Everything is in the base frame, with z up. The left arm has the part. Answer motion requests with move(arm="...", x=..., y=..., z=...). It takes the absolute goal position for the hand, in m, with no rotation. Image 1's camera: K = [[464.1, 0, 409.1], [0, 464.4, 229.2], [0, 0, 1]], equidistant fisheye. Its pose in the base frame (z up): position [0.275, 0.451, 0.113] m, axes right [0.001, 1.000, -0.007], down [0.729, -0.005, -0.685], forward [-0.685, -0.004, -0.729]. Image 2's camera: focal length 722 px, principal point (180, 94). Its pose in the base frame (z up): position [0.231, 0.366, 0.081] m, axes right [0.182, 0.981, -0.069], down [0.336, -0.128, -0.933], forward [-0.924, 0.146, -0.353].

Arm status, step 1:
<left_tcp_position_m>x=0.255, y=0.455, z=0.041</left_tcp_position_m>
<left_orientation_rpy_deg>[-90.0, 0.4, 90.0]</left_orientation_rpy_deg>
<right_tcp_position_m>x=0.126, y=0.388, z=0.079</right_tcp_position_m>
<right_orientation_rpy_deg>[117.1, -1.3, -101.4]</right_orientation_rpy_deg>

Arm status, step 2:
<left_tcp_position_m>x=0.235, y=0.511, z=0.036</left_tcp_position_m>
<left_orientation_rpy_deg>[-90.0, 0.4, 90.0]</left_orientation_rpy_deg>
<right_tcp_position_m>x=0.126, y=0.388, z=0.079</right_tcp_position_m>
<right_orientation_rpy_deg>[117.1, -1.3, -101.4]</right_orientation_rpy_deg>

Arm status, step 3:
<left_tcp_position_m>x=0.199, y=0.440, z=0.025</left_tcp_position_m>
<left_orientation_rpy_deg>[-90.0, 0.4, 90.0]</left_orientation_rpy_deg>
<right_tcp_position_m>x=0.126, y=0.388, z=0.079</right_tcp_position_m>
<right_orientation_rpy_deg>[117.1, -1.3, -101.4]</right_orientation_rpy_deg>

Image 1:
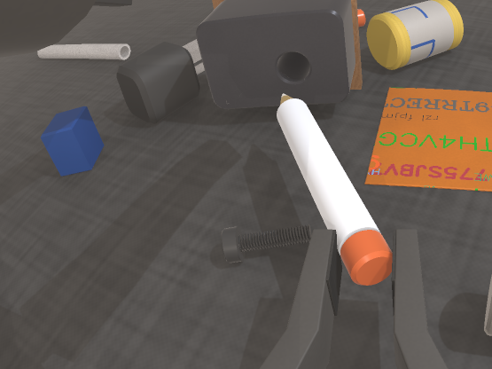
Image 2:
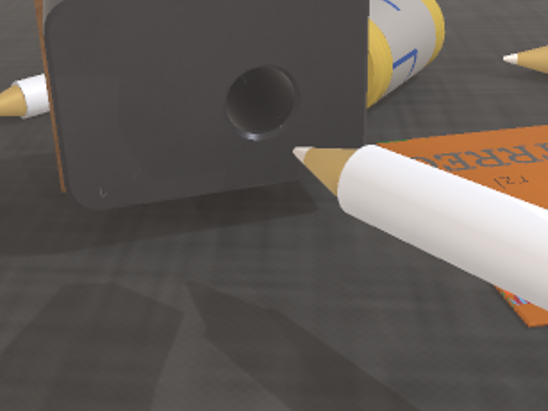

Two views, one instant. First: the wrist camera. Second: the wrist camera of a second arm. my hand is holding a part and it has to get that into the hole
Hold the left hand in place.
move(arm="left", x=0.199, y=0.440, z=0.025)
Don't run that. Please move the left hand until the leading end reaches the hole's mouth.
move(arm="left", x=0.179, y=0.440, z=0.027)
